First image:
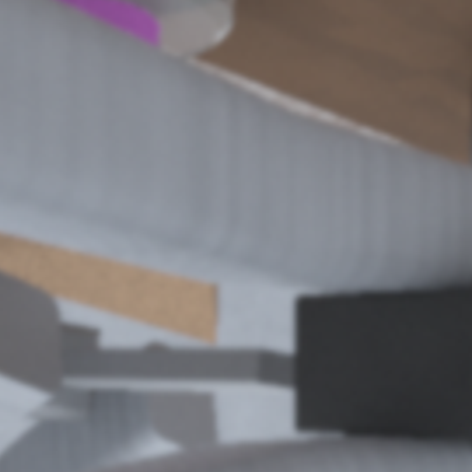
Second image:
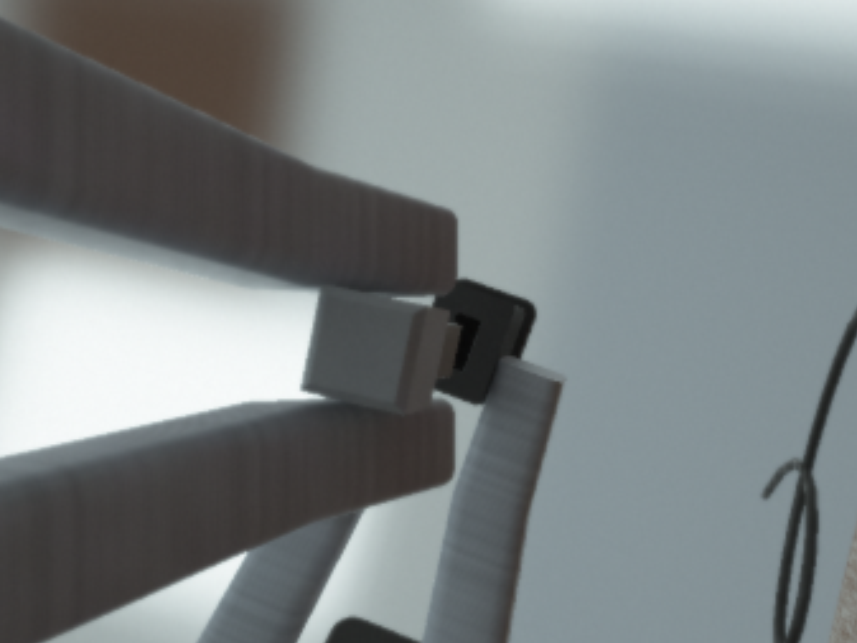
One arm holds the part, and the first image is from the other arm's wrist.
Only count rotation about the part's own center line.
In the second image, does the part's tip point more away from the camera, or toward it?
away
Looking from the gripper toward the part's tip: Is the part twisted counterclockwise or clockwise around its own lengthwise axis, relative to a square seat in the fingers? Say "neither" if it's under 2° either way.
clockwise
